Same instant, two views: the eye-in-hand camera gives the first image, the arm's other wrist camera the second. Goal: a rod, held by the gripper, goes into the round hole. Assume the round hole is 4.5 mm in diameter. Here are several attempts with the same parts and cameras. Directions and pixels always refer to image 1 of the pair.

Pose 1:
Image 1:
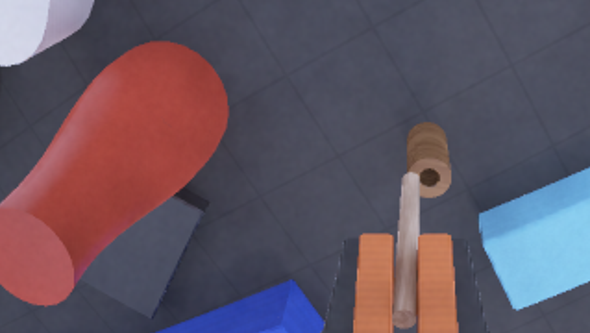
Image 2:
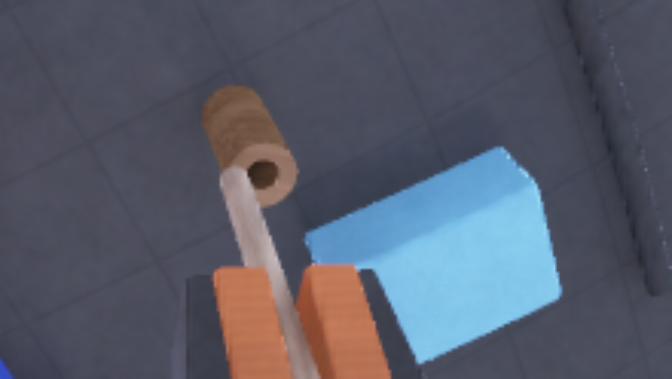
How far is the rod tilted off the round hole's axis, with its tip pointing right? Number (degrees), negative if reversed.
1.8
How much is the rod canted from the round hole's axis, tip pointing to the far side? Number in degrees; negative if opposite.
-0.8
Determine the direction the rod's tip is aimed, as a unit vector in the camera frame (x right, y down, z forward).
[0.02, -0.32, 0.95]

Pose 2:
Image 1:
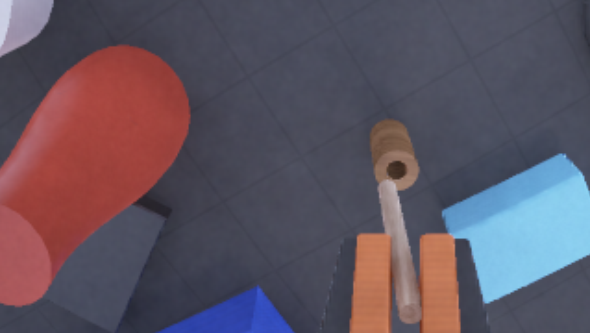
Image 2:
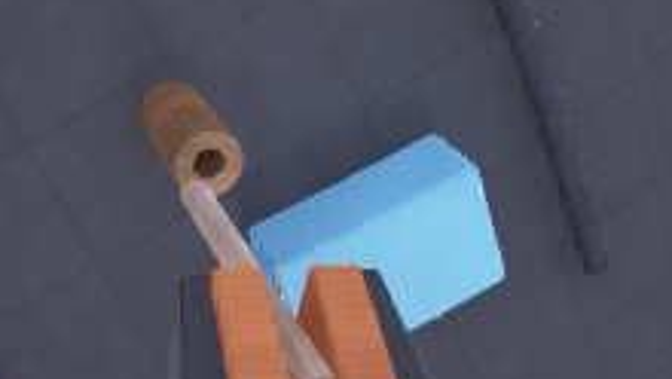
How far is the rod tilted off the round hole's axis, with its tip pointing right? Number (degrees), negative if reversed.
0.0
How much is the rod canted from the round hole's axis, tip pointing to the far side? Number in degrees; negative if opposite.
0.1
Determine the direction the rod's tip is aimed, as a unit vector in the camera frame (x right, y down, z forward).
[-0.12, -0.26, 0.96]

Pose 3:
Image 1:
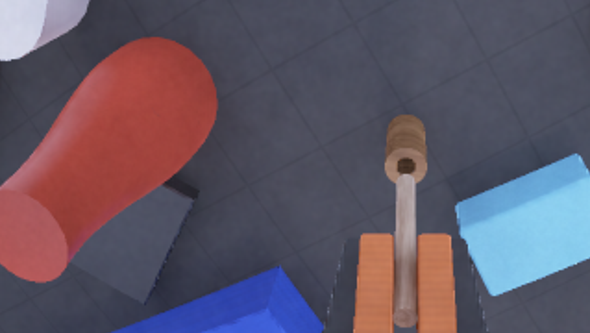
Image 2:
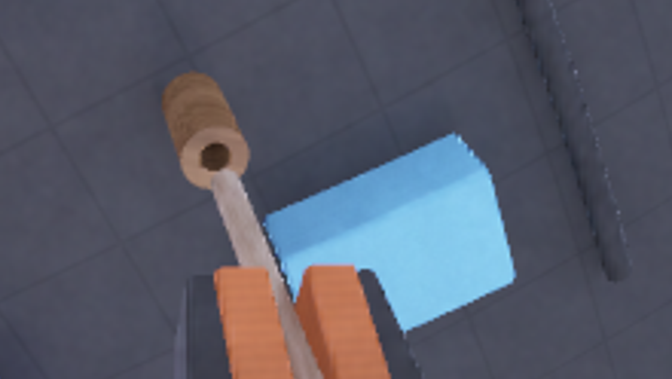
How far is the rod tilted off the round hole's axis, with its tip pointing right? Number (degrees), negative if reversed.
0.0
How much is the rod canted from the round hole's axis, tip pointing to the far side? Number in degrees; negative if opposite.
0.0
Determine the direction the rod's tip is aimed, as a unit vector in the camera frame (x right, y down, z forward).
[-0.01, -0.31, 0.95]

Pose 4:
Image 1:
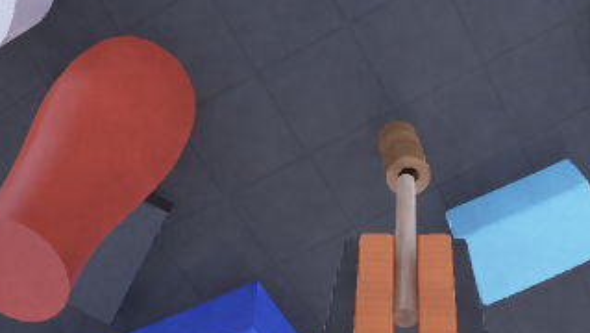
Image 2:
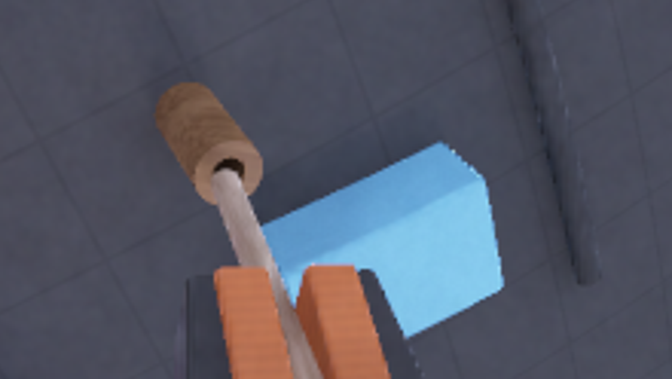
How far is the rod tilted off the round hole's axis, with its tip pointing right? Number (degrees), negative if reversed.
7.1
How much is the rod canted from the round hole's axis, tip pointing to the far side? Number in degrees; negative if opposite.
2.3
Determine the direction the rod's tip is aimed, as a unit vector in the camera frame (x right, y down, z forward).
[-0.01, -0.31, 0.95]
